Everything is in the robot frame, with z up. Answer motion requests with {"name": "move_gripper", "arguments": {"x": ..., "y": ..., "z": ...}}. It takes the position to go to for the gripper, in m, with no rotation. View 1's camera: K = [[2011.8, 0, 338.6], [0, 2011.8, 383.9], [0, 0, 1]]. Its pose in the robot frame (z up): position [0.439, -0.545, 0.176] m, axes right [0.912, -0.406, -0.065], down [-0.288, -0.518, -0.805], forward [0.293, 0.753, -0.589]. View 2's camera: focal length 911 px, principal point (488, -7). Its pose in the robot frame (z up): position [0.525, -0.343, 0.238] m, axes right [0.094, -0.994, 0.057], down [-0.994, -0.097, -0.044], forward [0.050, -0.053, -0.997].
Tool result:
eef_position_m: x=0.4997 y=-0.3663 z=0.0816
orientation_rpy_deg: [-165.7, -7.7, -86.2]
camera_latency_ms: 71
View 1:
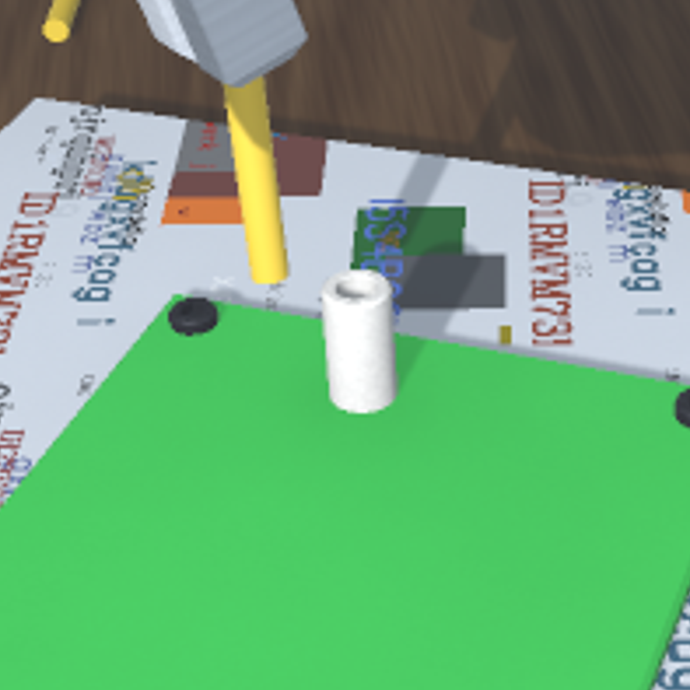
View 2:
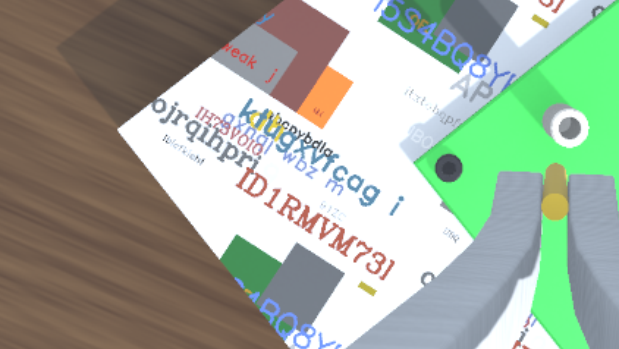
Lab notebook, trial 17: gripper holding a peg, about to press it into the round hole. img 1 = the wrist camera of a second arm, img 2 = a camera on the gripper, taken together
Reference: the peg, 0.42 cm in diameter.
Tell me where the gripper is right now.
x=0.4997 y=-0.3663 z=0.0816

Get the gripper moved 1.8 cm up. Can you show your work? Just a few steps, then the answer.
Now at x=0.4997 y=-0.3663 z=0.0816
Move by x=0.0000 y=0.0000 z=0.0180
x: 0.4997 + 0.0000 = 0.4997
y: -0.3663 + 0.0000 = -0.3663
z: 0.0816 + 0.0180 = 0.0996
Final answer: {"name": "move_gripper", "arguments": {"x": 0.4997, "y": -0.3663, "z": 0.0996}}
